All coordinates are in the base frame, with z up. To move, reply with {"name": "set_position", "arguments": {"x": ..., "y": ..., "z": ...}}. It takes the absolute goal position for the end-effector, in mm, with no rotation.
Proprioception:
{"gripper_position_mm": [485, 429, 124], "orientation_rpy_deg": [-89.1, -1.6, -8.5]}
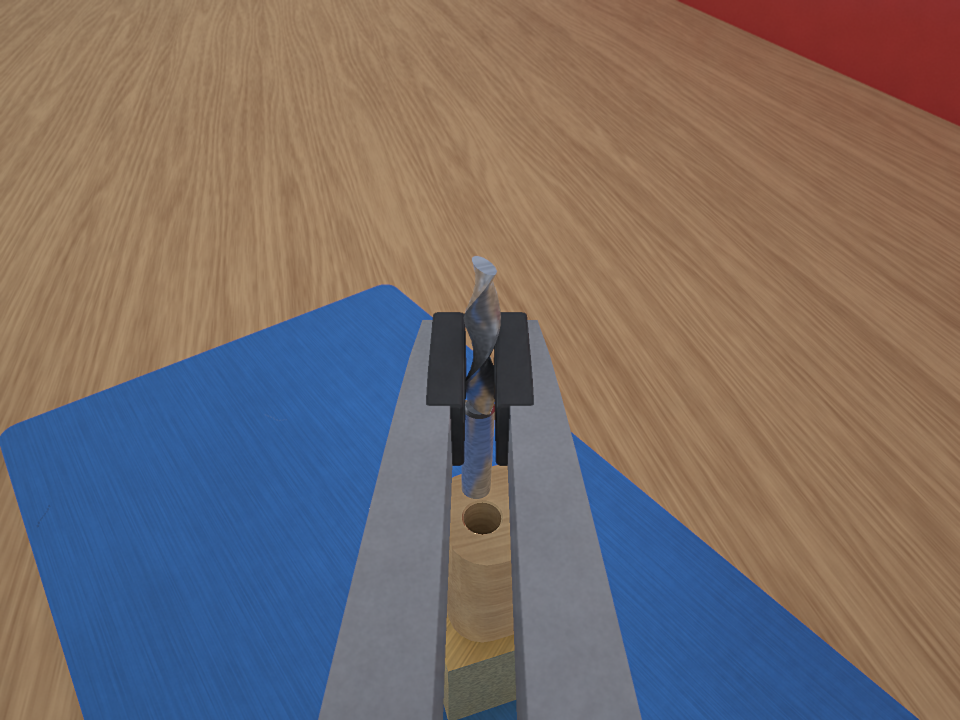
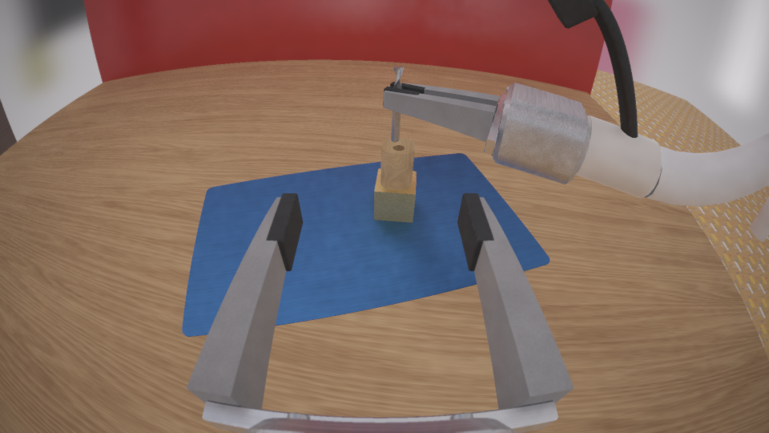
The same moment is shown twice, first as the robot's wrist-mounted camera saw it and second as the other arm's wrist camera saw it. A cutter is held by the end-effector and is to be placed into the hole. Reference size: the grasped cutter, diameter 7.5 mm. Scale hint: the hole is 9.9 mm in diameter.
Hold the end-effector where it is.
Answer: {"name": "set_position", "arguments": {"x": 485, "y": 429, "z": 124}}
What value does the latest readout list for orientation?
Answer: [-89.1, -1.6, -8.5]
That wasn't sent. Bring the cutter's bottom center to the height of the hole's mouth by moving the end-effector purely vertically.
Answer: {"name": "set_position", "arguments": {"x": 485, "y": 429, "z": 116}}
